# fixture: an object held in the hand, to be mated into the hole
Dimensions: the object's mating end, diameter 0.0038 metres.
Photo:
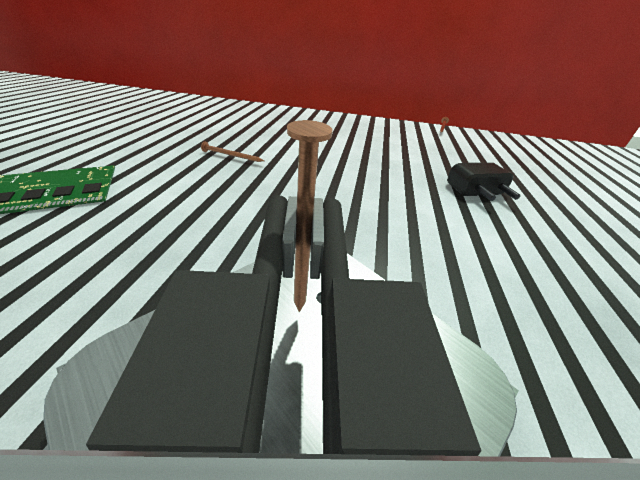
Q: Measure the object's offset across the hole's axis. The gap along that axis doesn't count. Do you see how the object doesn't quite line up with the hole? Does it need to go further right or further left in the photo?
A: It needs to go further right.

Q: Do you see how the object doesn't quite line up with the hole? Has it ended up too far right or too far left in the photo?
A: It's ended up too far left.

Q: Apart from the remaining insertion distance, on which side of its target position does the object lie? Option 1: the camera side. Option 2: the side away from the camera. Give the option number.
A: 1

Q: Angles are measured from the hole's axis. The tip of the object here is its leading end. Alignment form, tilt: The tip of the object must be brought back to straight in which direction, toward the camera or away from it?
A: The tip must be brought back 3° toward the camera.

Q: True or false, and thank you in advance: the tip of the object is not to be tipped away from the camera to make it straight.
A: True
